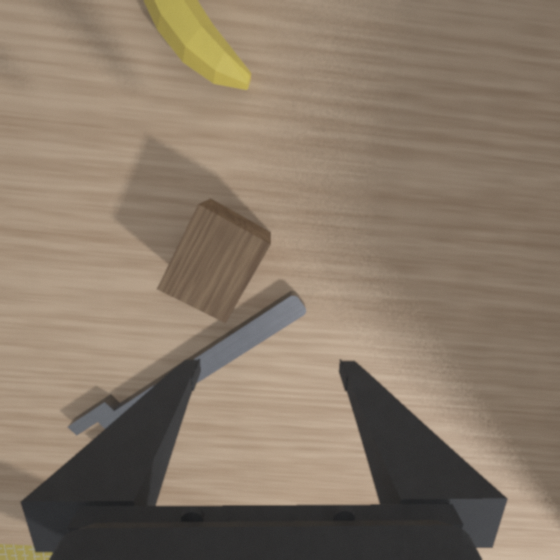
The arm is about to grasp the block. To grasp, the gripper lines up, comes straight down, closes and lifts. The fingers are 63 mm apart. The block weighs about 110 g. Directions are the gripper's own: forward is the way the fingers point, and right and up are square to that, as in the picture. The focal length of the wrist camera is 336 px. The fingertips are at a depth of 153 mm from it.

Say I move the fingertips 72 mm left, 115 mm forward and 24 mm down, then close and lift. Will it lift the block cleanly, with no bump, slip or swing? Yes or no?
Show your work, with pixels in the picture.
Open fingertips: (141, 310) and (220, 311)
Their height above the table: 31 mm
Way in: a finger hits the block at (217, 319).
Answer: No

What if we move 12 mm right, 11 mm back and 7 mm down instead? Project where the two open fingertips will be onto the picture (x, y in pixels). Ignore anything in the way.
(223, 393) and (369, 393)

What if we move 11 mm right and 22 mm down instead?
(225, 405) and (357, 405)

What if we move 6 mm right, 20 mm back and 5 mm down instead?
(206, 404) and (362, 404)

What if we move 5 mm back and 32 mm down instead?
(202, 429) and (335, 429)
